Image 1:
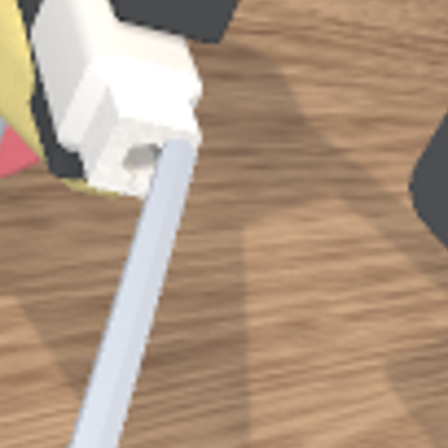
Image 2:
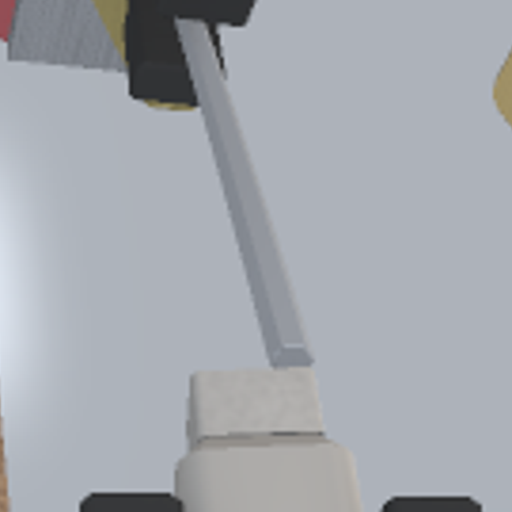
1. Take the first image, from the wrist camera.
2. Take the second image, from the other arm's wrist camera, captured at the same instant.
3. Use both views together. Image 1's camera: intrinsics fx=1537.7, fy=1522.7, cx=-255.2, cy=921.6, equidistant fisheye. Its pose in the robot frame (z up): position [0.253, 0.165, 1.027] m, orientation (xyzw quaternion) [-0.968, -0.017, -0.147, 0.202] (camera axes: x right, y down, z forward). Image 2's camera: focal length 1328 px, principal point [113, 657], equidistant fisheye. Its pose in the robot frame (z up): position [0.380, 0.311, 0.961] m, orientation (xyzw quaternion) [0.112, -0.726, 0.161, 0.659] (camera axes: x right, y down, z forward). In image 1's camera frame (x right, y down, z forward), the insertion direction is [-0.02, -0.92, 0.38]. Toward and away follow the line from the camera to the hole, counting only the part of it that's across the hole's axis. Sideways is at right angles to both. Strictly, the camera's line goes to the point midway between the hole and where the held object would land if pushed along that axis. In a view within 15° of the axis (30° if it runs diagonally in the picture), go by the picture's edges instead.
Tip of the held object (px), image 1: [178, 152]
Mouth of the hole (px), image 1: [144, 160]
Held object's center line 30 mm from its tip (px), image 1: [112, 379]
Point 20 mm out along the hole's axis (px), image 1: [194, 330]
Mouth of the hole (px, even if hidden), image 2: [248, 401]
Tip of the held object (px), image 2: [292, 362]
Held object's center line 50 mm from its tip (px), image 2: [207, 76]
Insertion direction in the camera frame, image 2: [0.06, 0.92, -0.38]
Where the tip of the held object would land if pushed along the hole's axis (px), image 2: [296, 388]
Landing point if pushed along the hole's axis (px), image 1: [173, 136]
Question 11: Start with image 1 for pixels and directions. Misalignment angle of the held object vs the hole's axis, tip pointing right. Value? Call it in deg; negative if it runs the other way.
17
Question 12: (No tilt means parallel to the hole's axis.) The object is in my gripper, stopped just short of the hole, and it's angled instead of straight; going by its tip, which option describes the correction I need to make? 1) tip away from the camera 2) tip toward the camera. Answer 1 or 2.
2
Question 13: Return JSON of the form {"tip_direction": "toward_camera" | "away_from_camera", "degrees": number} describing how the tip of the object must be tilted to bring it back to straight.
{"tip_direction": "toward_camera", "degrees": 13}
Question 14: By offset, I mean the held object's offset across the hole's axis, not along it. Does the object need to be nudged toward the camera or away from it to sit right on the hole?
Away from it
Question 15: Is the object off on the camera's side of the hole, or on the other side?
the camera's side
